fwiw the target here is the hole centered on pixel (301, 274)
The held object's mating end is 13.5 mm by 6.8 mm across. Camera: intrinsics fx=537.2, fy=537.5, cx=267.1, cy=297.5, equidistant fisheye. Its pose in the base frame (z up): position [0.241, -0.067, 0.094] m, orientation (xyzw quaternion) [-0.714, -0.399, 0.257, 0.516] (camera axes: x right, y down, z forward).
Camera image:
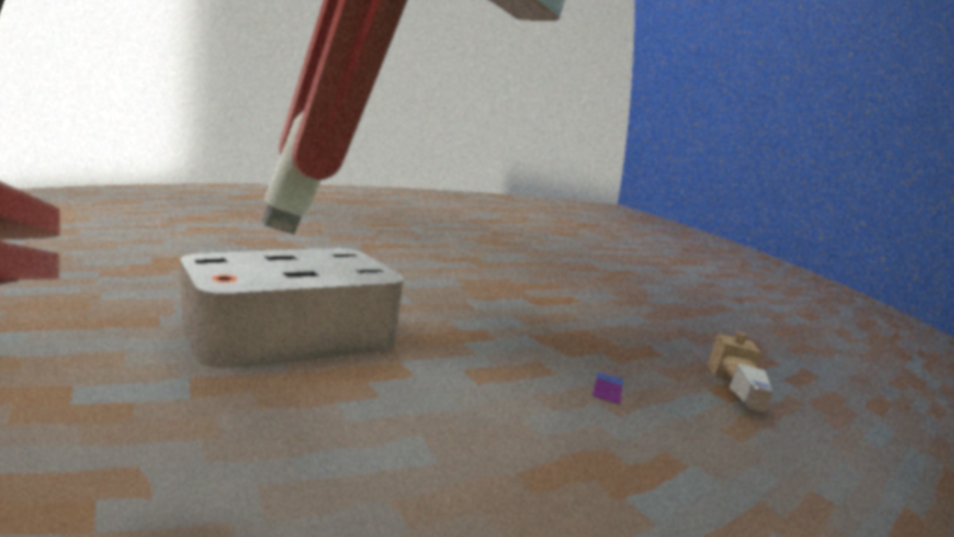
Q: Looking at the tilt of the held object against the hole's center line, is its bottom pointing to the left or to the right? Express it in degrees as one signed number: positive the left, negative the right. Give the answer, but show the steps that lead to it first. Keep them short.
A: Bottom at (277, 228)
20 mm back along its center line: (295, 183)
If it were straight, that would be at (280, 180)
The difference has a component of 15.1 px to the right
At about 2.46 px/mm, that's 15.1 / 2.46 = 6.1 mm
Its tail end leans asin(6.1 / 20) = 18° that way, so its bottom points to the left
=> +18

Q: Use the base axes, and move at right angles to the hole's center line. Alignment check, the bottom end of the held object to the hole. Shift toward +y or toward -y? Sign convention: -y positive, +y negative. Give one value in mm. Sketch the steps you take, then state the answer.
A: Move to the right ≈ 10.7 mm, along [0.59, 0.80, 0.00]
Move further from the camera ≈ -8.0 mm, along [-0.80, 0.59, 0.00]
y: 10.7 × 0.8 + -8.0 × 0.59 = 3.8 mm
=> -3.8

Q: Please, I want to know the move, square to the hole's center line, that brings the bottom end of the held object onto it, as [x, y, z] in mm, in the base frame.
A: [12.7, 3.8, 0.0]

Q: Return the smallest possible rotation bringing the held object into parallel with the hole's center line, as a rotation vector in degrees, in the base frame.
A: [14, -11, 0]

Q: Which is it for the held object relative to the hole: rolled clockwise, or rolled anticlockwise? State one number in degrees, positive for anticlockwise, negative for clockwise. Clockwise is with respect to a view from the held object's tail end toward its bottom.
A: -3

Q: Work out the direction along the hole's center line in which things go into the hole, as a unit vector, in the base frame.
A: [0.00, 0.00, -1.00]

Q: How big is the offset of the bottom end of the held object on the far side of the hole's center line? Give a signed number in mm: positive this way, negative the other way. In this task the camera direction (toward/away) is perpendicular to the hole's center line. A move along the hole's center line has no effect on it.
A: +8.0

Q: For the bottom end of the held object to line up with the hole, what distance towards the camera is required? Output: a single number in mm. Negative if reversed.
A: +8.0

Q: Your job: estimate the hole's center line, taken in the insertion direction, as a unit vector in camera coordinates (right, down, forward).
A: [-0.04, 0.94, 0.34]

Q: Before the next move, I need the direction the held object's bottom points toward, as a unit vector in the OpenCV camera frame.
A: [-0.35, 0.87, 0.34]

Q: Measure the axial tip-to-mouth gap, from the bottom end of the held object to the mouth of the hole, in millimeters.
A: 17.0 mm

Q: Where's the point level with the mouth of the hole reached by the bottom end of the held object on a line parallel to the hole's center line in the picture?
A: (275, 267)
